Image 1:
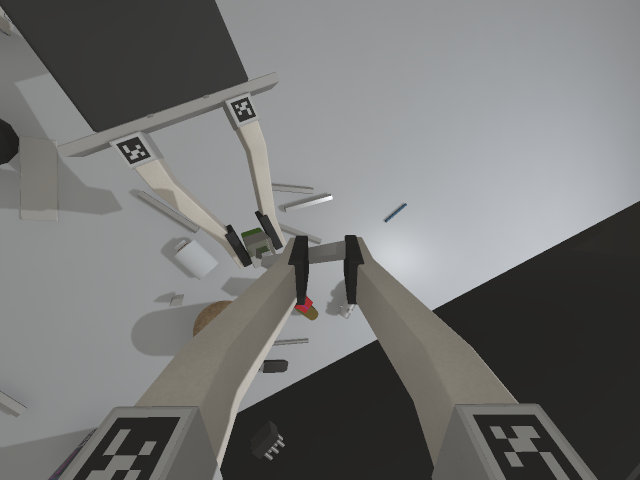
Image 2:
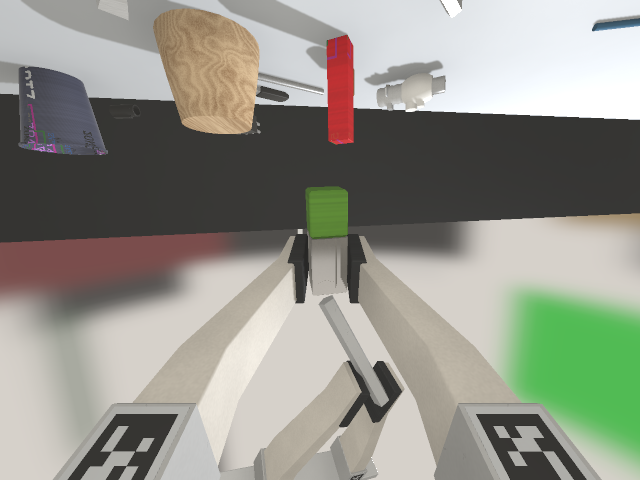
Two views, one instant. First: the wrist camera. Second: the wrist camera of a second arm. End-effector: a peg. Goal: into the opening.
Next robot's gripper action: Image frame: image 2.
Swing the peg's tail end 27° left and 9° to the far side, pivoting on its tip. Twist it 14° counterclockwise, as seen from its tail end. Shift the peg 0.9 mm right and 3.9 mm to the near side. Then slide it straight in.
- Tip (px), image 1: (266, 262)
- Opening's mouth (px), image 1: (262, 253)
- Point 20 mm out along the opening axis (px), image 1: (267, 260)
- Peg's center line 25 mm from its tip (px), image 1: (285, 259)
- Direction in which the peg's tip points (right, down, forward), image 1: [-0.68, 0.15, 0.72]
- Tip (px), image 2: (326, 300)
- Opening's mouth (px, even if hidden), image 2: (327, 285)
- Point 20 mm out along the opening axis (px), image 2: (328, 315)
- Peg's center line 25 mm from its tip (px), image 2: (344, 333)
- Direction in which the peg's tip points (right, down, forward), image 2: [-0.47, -0.87, -0.14]
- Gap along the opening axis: 12.0 mm
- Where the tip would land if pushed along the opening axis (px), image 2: (325, 282)
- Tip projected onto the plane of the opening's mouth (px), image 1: (263, 257)
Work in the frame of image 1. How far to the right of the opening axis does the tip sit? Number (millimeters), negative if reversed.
0.7
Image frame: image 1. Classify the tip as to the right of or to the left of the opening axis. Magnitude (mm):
0.7 mm right
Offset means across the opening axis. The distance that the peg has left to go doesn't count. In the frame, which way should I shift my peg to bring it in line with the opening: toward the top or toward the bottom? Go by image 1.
top
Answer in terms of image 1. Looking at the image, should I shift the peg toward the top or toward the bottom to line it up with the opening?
Shift it toward the top of the image.
